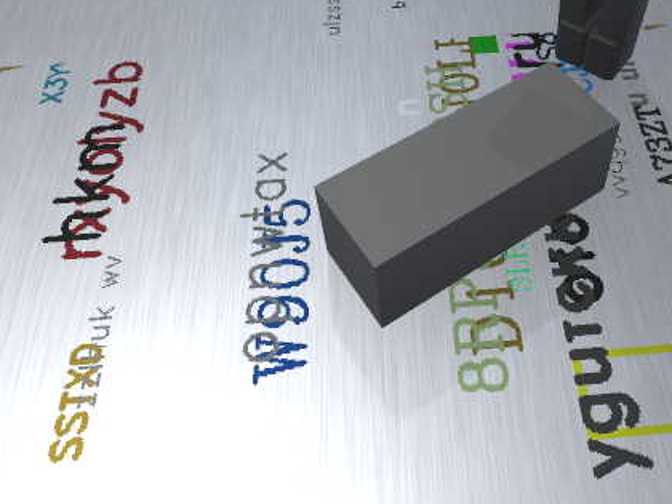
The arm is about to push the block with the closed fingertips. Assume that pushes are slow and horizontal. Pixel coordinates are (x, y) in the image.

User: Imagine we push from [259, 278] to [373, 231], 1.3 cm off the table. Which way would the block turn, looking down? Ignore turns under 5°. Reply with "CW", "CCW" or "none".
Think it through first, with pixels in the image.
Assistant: In the image, it goes mostly right.
The center of mass is at [470, 187].
The push's line passes through the center of mass.
Pushing right, through the center of mass, slides it with almost no turn.
Answer: none
